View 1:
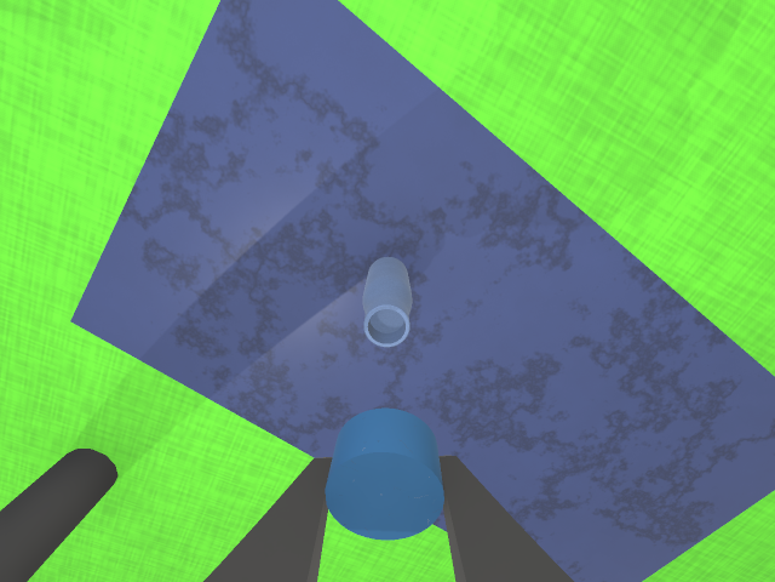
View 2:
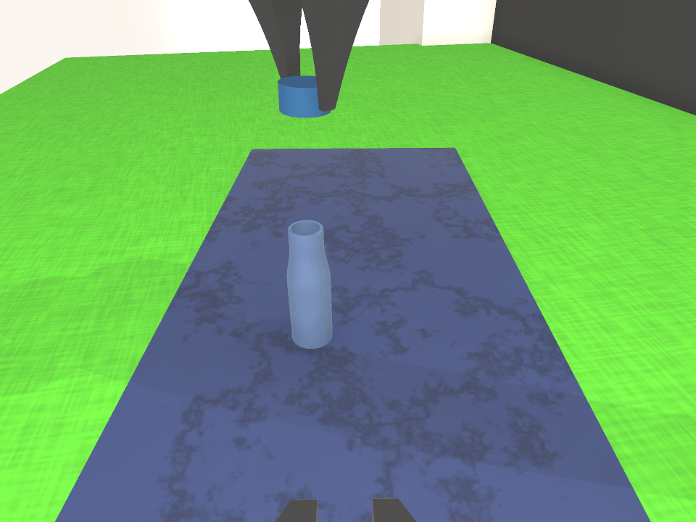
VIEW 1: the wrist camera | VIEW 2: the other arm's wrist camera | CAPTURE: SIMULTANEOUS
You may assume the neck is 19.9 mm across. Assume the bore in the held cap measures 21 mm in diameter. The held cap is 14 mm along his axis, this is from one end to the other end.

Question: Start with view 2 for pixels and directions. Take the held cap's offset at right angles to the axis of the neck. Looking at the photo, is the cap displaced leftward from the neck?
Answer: No
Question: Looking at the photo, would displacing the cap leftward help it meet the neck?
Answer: Yes
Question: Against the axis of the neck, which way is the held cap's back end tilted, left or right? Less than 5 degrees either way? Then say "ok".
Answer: ok
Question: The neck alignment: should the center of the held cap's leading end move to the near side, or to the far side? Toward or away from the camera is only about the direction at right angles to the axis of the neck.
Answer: near side
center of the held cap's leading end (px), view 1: (386, 449)
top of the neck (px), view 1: (386, 326)
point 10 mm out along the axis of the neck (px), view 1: (386, 337)
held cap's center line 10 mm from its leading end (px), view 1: (384, 483)
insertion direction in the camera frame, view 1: [0.01, -0.32, 0.95]
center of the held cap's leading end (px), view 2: (305, 110)
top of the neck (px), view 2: (305, 228)
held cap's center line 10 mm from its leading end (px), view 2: (305, 89)
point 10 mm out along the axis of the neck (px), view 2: (304, 211)
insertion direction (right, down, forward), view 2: [0.01, 0.85, 0.53]
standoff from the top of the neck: 63.9 mm
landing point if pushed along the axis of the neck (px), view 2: (311, 225)
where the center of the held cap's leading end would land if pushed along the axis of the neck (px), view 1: (388, 336)
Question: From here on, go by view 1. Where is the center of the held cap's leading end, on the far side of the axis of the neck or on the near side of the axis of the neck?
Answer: far side
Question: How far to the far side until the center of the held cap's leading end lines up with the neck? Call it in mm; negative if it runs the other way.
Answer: -4.5
